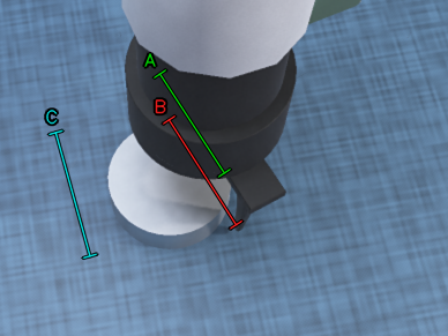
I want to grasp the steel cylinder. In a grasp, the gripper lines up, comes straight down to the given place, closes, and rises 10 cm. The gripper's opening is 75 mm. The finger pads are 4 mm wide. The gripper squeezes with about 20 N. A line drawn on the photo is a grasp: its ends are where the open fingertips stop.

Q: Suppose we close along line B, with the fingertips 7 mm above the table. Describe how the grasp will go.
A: It slips out of the fingers as they lift.
